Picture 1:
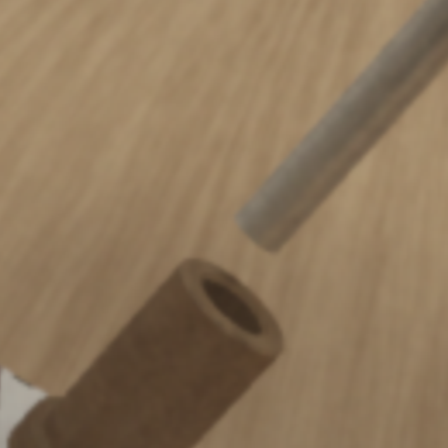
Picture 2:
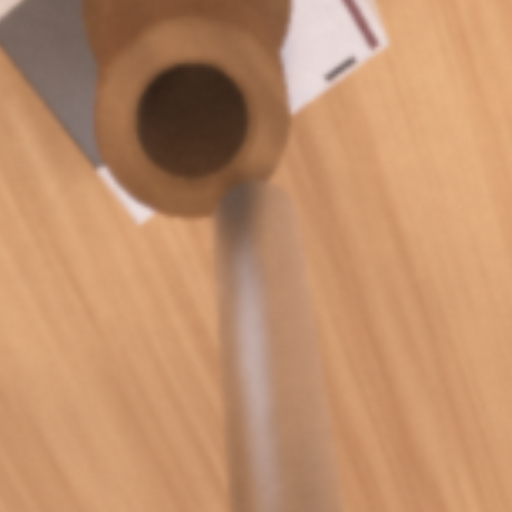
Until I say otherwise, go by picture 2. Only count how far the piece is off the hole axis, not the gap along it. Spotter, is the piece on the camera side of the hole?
No
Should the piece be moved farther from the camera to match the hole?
No
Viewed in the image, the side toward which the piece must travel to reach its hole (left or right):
Left
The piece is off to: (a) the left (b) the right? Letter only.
b
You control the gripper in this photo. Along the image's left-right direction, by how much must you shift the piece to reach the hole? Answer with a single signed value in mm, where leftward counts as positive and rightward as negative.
+4.4 mm
